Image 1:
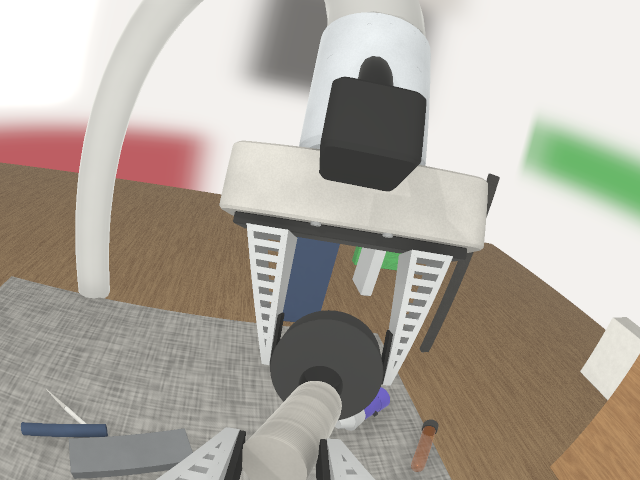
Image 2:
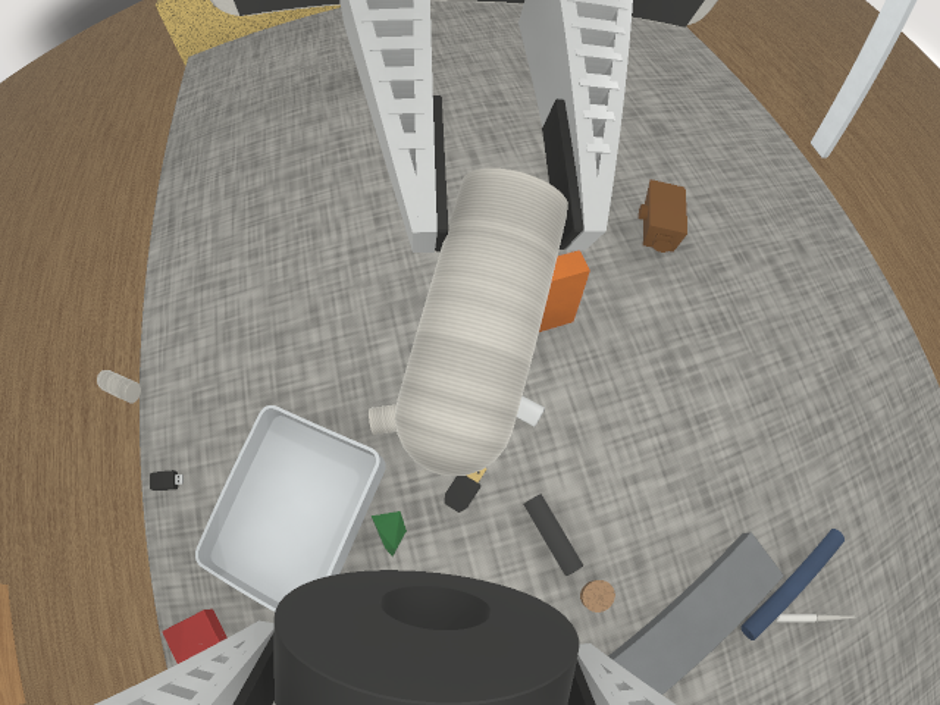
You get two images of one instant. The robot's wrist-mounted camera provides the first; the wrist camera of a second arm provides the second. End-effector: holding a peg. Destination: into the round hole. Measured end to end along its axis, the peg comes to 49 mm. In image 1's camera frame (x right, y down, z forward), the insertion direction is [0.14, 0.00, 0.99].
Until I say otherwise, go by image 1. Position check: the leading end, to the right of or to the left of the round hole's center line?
right
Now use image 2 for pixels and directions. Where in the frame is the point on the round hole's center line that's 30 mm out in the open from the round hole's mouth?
x=451, y=453
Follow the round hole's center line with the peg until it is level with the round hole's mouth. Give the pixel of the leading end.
x=423, y=625
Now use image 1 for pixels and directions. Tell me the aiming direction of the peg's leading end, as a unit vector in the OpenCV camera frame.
[0.30, 0.03, 0.95]
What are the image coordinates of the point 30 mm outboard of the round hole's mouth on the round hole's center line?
x=312, y=417
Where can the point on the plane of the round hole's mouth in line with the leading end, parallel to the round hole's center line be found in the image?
x=328, y=369
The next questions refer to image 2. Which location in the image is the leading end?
x=438, y=472
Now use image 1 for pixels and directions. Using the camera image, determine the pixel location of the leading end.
x=322, y=395
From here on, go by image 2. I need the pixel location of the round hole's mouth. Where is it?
x=435, y=606
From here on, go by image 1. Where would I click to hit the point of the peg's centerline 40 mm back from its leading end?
x=284, y=449
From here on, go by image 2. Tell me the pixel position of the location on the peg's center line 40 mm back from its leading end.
x=502, y=242
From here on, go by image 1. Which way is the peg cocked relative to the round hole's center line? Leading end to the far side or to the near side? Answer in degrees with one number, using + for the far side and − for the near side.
0
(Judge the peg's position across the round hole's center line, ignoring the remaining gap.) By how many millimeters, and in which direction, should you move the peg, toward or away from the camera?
9.4 mm away from the camera
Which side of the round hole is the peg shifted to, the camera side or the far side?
The camera side, 9.4 mm.
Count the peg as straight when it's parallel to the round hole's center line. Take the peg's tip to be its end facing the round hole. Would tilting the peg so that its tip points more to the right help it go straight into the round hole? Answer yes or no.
no
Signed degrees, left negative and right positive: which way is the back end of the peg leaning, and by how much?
-10°
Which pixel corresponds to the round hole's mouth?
x=320, y=385
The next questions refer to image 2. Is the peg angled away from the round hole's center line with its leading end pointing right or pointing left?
left
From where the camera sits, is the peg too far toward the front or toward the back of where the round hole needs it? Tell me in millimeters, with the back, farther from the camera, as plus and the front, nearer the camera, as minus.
-9.4 mm
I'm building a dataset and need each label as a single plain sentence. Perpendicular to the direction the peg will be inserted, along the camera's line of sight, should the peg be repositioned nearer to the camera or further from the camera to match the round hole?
It should be repositioned further from the camera.
